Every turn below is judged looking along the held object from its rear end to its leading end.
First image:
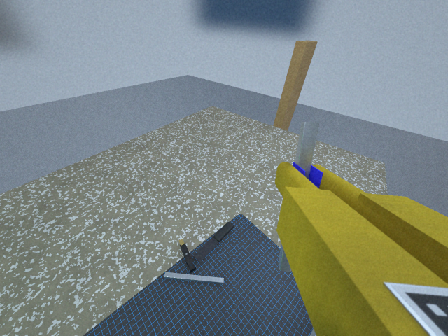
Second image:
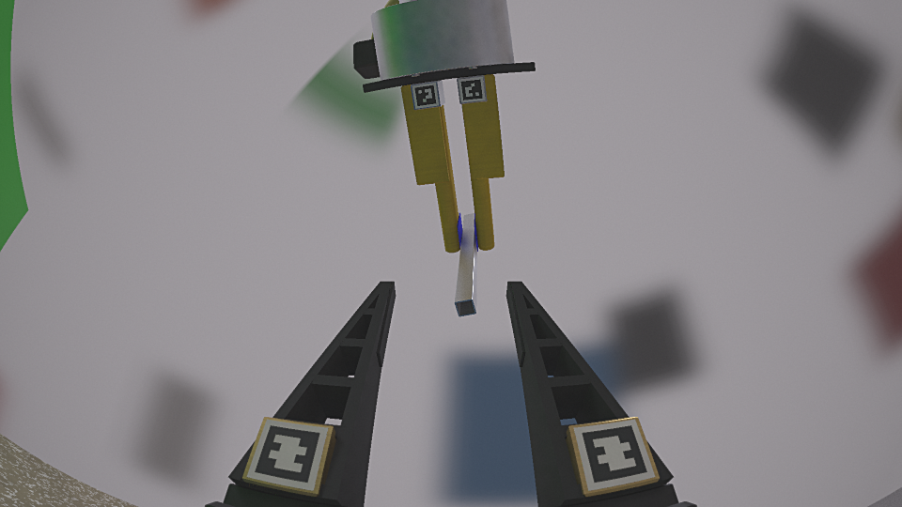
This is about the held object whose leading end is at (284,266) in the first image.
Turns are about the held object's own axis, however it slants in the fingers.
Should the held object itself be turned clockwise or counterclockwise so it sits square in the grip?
Counterclockwise
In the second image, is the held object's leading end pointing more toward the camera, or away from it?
Toward
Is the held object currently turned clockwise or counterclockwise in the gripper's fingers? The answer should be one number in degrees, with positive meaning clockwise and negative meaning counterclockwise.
7.8
